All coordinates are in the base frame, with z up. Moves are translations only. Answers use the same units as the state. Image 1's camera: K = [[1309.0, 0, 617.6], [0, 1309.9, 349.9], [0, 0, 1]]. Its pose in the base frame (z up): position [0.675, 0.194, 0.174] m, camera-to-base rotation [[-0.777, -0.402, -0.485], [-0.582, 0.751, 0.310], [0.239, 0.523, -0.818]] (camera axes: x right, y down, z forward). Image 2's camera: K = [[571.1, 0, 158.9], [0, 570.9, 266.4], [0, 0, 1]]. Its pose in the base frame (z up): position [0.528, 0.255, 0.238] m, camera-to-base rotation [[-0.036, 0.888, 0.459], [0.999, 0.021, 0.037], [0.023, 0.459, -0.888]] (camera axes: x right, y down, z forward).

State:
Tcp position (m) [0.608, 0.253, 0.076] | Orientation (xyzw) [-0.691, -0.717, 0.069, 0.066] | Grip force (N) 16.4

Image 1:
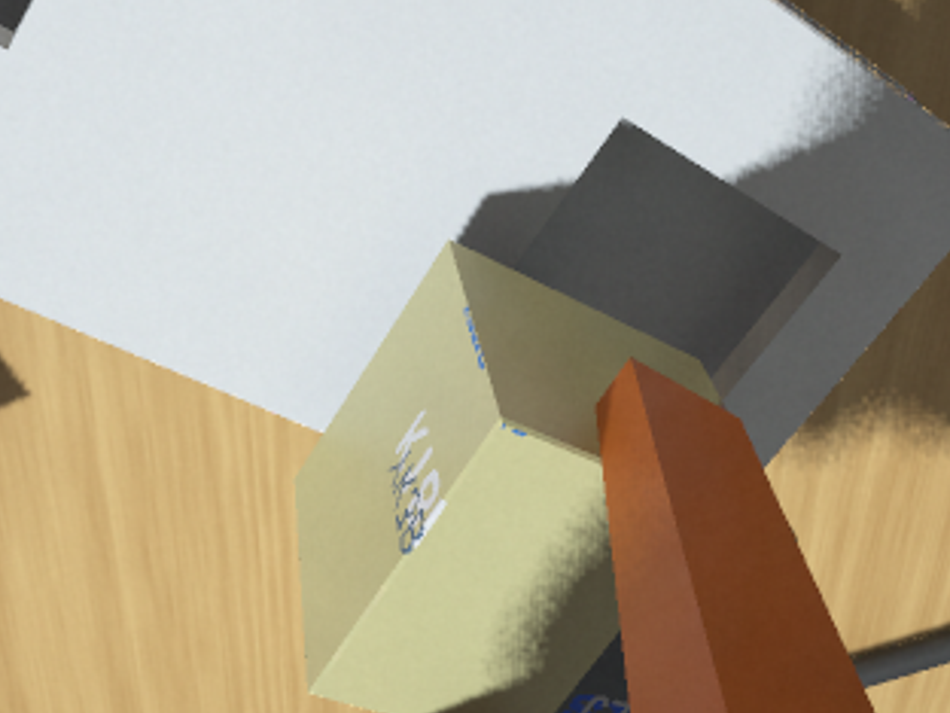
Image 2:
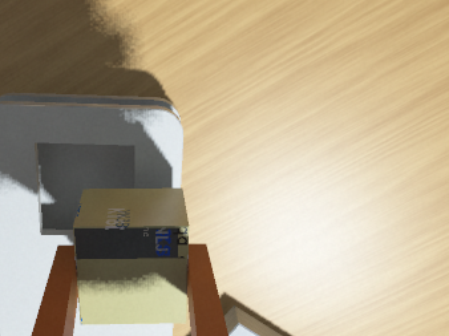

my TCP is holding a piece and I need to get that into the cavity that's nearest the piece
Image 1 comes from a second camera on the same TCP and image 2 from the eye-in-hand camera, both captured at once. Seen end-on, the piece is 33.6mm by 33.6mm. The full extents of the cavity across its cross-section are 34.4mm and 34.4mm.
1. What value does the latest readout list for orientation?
[-0.691, -0.717, 0.069, 0.066]
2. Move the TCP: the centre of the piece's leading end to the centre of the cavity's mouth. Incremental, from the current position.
[-0.012, -0.017, -0.009]
